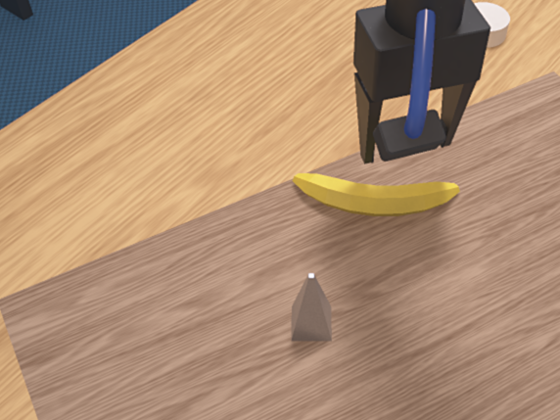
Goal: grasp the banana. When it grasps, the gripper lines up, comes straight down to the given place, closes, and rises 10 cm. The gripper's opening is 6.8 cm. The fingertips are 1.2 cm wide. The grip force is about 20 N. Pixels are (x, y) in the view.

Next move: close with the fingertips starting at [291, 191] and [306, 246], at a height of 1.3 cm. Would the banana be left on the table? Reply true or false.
true
